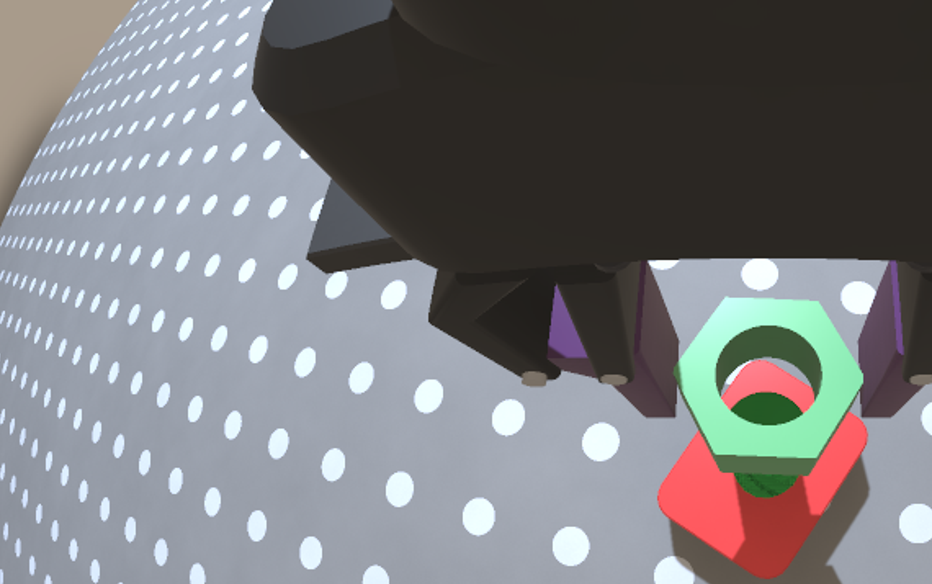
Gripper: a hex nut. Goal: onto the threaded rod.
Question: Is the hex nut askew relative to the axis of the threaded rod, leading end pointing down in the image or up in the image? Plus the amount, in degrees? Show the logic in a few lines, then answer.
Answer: Leading end at (767, 401)
20 mm back along its center line: (768, 374)
If it were straight, that would be at (767, 377)
The difference has a component of 2.9 px up in the image
At about 4.16 px/mm, that's 2.9 / 4.16 = 0.7 mm
Its upper end leans asin(0.7 / 20) = 2° that way, so its leading end points down in the image
Answer: 2° down
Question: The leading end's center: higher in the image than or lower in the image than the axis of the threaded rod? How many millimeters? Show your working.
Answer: Leading end at (767, 401), threaded rod at (765, 432)
Gap along the axis ≈ 6.5 mm
Pushed straight on, it lands at (767, 408)
Its miss has a component of 24.3 px up in the image
Scale that way ≈ 3.62 px/mm
Offset = 24.3 / 3.62 = 6.7 mm
Answer: 6.7 mm higher
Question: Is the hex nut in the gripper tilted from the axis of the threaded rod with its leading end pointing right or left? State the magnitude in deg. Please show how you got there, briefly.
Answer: Leading end at (767, 401)
20 mm back along its center line: (768, 374)
If it were straight, that would be at (767, 377)
The difference has a component of 1.4 px right
At about 4.39 px/mm, that's 1.4 / 4.39 = 0.3 mm
Its upper end leans asin(0.3 / 20) = 1° that way, so its leading end points left
Answer: 1° left
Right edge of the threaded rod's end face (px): (806, 432)
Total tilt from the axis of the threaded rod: 2°
